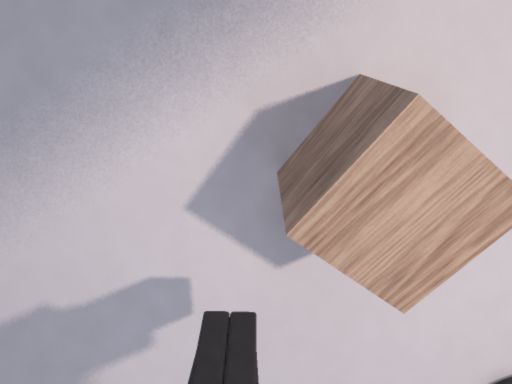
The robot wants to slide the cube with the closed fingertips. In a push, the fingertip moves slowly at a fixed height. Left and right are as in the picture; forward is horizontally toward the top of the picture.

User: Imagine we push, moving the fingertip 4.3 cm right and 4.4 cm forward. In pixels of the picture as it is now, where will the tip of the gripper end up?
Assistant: (351, 239)

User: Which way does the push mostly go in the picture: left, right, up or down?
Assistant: right

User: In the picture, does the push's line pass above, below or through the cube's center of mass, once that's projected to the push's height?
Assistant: Through it

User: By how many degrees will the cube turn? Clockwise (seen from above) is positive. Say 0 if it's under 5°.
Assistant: 0
